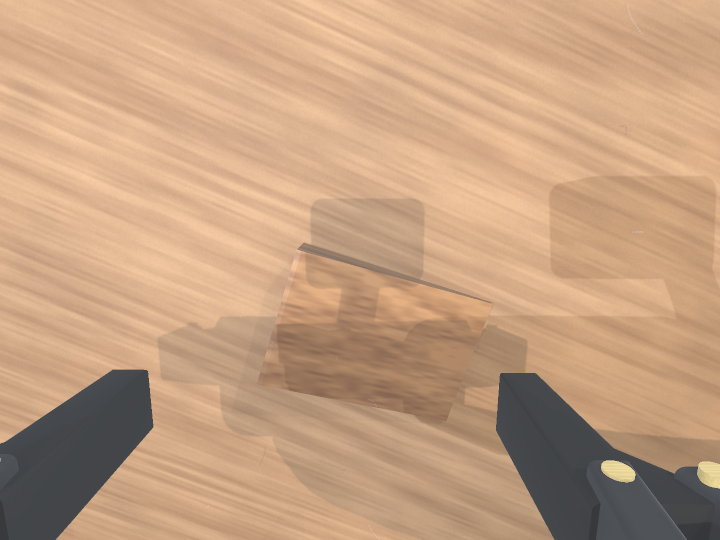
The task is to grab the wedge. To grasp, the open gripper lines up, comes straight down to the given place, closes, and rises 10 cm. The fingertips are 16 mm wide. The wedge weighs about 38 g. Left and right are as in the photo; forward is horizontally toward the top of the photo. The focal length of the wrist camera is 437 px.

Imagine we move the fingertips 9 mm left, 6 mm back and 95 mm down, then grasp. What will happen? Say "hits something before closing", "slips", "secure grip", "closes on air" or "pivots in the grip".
hits something before closing

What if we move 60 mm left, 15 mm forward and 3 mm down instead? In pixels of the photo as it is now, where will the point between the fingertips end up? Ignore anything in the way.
(86, 339)

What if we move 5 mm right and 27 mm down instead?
(346, 359)

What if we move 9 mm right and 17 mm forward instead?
(357, 339)
